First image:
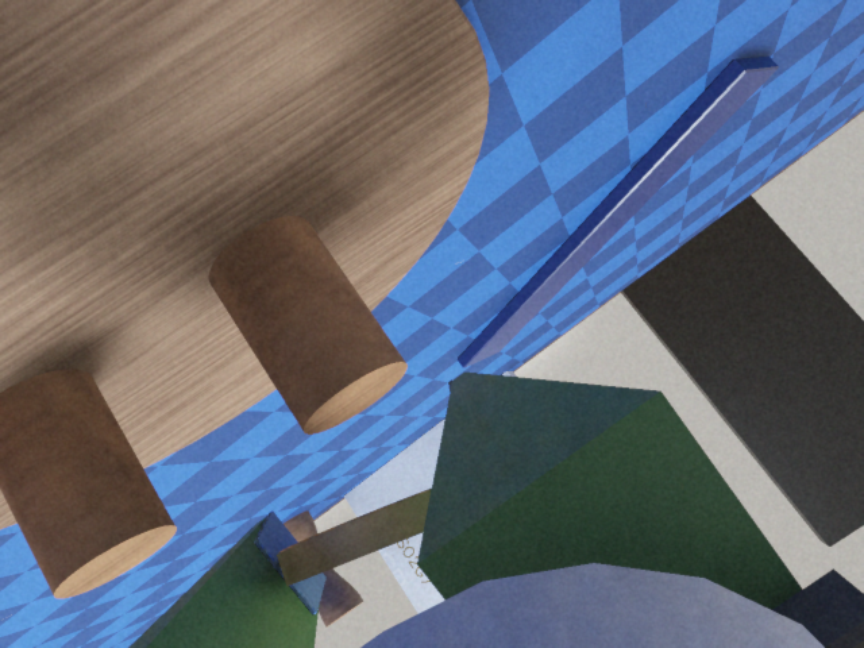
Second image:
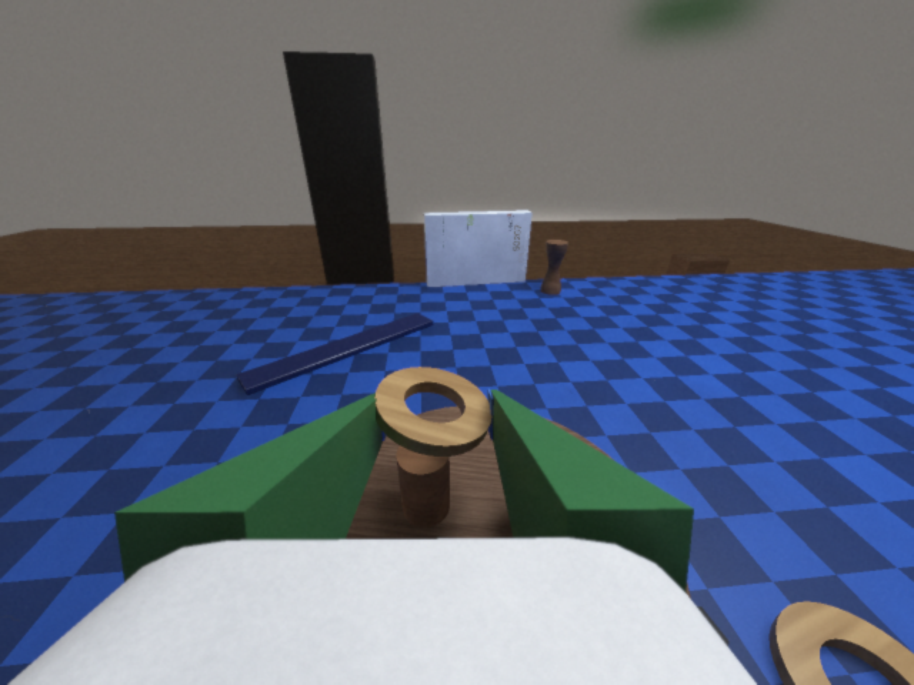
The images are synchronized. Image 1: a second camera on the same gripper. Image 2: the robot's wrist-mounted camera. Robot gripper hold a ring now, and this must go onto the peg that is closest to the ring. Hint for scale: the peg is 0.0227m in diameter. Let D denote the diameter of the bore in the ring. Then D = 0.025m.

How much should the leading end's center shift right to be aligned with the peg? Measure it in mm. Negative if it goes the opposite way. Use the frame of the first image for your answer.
3.9
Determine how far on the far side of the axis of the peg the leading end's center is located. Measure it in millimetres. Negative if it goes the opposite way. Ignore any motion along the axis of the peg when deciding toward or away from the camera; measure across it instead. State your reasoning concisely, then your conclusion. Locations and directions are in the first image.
The first image: leading end at (401, 505), peg at (356, 398)
The second image: leading end at (432, 411), peg at (423, 452)
Let g be the gap along the axis, d the offset away from the first image's camera, and s the offset to the right in the first image
s ≈ -3.9 mm
In the first image it looks 20.7 mm out along the axis: 0.97 g + 0.24 d = 20.7
In the second image it looks 15.6 mm out along the axis: 0.69 g + 0.68 d + 0.24 s = 15.6
Solving: g = 20.5 mm, d = 3.6 mm
=> 3.6
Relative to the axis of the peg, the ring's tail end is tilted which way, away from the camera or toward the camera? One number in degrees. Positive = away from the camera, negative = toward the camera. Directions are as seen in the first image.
3
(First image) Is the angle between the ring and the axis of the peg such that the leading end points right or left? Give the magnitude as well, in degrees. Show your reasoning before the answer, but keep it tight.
Leading end at (401, 505)
10 mm back along its center line: (421, 558)
If it were straight, that would be at (432, 552)
The difference has a component of 12.7 px left
At about 5.65 px/mm, that's 12.7 / 5.65 = 2.2 mm
Its tail end leans asin(2.2 / 10) = 13° that way, so its leading end points right
=> 13 deg right
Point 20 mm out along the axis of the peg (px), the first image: (416, 489)
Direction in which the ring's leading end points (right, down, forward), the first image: [-0.36, -0.90, 0.23]
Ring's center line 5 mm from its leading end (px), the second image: (434, 402)
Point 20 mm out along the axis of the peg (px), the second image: (420, 417)
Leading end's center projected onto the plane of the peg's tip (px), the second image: (433, 448)
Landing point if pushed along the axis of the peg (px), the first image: (341, 414)
